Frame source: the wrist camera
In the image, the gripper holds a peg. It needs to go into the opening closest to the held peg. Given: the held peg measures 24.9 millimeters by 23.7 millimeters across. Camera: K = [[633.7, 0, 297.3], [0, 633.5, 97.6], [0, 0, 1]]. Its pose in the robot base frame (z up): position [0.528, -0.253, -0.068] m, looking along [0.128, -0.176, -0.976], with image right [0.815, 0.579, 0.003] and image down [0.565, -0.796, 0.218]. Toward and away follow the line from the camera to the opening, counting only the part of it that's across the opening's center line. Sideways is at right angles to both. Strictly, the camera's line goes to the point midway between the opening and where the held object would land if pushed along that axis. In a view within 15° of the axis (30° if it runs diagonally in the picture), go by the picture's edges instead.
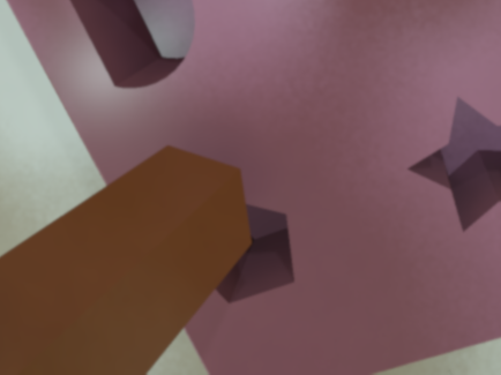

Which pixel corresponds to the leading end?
(196, 205)
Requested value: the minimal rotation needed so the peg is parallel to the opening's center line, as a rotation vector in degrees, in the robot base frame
[-7, 9, 1]
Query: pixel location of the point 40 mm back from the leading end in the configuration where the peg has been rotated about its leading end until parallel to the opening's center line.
(114, 333)
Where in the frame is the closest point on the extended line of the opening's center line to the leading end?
(229, 276)
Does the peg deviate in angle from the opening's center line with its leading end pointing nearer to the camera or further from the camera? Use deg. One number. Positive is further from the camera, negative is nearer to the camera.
-6
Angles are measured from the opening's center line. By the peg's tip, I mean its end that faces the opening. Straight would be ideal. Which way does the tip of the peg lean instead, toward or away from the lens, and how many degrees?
Toward the lens, 6°
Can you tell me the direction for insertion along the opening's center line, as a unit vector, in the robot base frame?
[0.07, 0.12, -0.99]
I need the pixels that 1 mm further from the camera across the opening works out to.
4.1
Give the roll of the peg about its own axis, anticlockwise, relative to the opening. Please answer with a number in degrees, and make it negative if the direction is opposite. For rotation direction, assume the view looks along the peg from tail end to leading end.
+1
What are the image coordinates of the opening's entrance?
(239, 250)
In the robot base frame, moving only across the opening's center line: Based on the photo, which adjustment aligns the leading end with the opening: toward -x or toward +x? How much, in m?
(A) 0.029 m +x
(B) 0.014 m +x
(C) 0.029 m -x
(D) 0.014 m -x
B
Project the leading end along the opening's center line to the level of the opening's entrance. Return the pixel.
(210, 183)
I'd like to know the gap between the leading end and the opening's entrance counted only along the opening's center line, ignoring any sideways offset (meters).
0.010 m
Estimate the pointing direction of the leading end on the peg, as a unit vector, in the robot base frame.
[0.22, 0.24, -0.95]
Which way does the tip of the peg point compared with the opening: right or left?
Right
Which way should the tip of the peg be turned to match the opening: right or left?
Left
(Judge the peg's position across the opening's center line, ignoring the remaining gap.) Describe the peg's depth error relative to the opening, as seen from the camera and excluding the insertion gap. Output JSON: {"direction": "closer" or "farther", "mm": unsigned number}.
{"direction": "closer", "mm": 11}
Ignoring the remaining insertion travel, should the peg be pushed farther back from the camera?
Yes.
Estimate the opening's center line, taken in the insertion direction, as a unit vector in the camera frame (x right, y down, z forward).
[0.13, -0.27, 0.95]
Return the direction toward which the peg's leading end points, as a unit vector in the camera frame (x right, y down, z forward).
[0.32, -0.27, 0.91]
